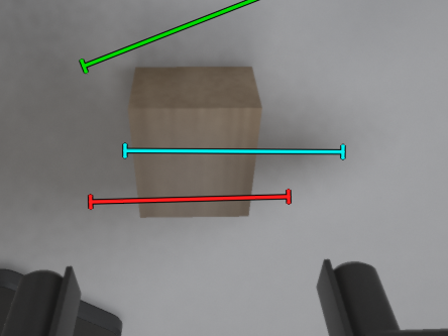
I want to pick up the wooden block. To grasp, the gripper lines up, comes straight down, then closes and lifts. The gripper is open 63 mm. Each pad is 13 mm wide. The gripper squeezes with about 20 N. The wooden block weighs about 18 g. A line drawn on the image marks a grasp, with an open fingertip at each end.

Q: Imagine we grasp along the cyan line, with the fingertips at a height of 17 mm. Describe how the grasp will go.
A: It's held firmly, and lifts cleanly.
